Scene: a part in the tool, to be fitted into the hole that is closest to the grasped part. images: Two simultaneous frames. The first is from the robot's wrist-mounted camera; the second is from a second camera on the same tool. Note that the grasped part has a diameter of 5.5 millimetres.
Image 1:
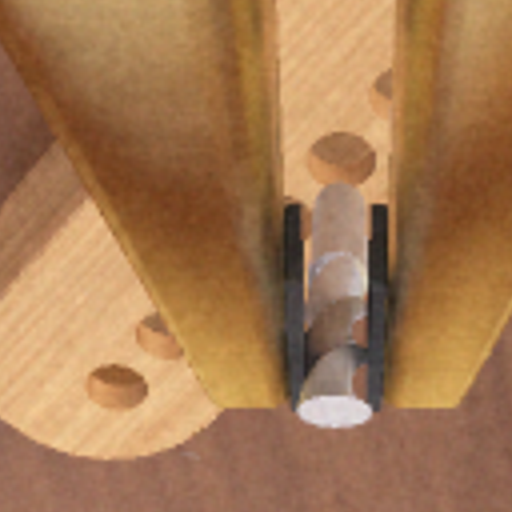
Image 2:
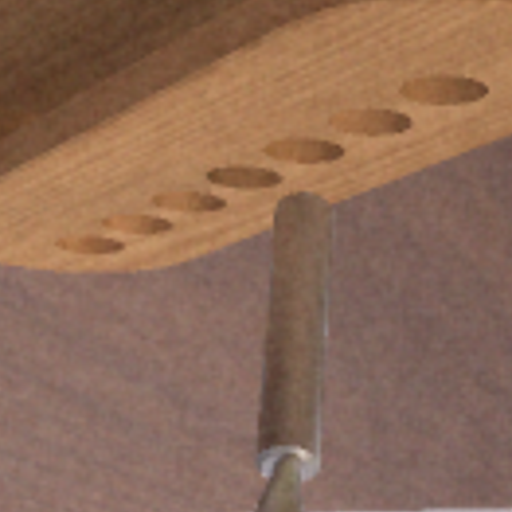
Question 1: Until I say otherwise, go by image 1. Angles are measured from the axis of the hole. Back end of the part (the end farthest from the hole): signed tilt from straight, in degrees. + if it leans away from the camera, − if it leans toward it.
-25°

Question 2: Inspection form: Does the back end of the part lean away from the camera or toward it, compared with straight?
The back end leans 25° toward the camera.

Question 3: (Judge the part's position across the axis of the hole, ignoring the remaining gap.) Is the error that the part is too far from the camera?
Yes
